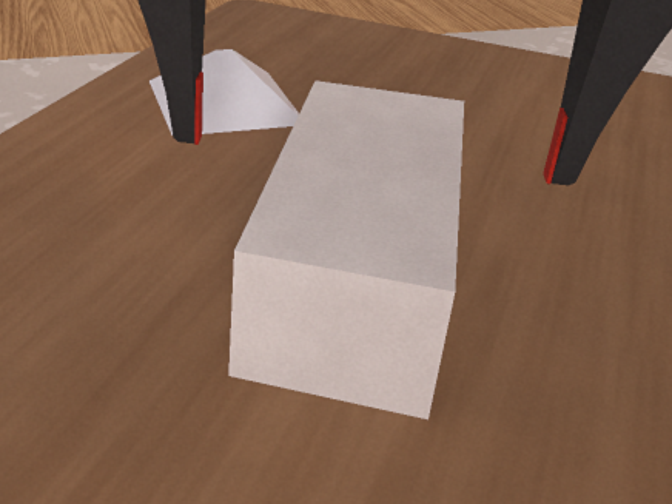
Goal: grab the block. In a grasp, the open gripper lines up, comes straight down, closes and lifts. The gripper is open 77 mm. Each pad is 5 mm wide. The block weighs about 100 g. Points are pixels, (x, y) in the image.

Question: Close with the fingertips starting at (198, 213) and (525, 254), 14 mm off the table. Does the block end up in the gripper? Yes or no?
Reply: Yes
